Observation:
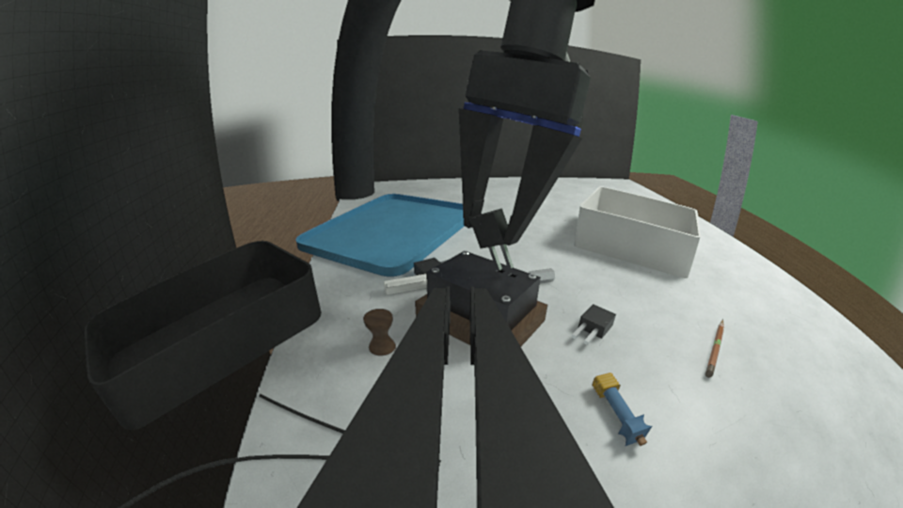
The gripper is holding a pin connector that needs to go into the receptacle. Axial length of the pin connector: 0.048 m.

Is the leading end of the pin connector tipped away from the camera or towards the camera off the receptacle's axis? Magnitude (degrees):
Towards, 13°
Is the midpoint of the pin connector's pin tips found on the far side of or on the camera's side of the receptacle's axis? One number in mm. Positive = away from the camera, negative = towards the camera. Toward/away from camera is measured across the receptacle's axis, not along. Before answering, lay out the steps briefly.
Leading end at (504,268), receptacle at (507,272)
Gap along the axis ≈ 5.8 mm
Pushed straight in, it lands at (504,274)
Its miss has a component of 2.2 px towards the camera
Scale that way ≈ 0.59 px/mm
Offset = 2.2 / 0.59 = 3.7 mm
So: -3.7
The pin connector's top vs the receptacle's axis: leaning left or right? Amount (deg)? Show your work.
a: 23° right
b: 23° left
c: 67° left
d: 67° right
Leading end at (504,268)
30 mm back along its center line: (492,234)
If it were straight, that would be at (507,234)
The difference has a component of 14.9 px left
At about 1.26 px/mm, that's 14.9 / 1.26 = 11.8 mm
Its top leans asin(11.8 / 30) = 23° that way, so its leading end points right
So: b
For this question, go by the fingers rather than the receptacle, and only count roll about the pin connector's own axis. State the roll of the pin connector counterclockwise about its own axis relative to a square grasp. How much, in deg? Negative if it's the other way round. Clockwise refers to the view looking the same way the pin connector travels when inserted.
+1
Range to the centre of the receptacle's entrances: 29.6 cm
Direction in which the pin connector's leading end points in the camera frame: [0.35, 0.92, 0.16]
